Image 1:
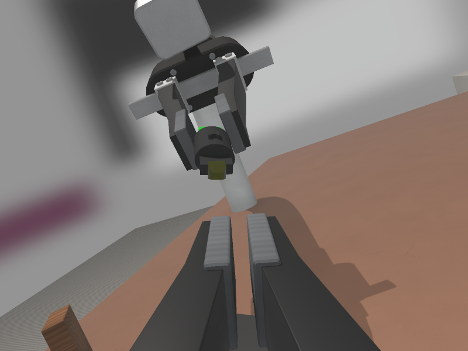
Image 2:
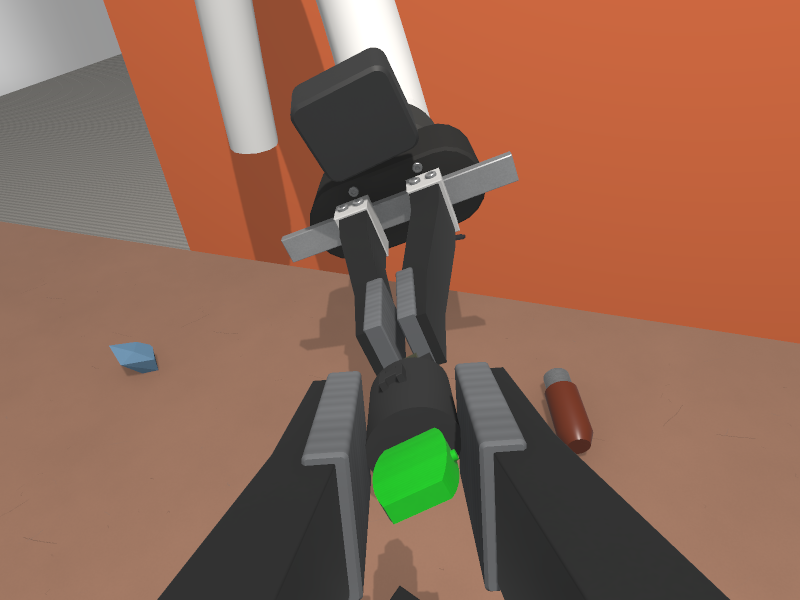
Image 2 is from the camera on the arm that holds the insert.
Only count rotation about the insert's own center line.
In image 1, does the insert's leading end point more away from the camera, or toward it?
toward
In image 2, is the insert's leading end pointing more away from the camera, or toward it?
away
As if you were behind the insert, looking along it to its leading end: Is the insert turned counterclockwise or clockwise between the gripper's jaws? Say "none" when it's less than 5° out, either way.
counterclockwise
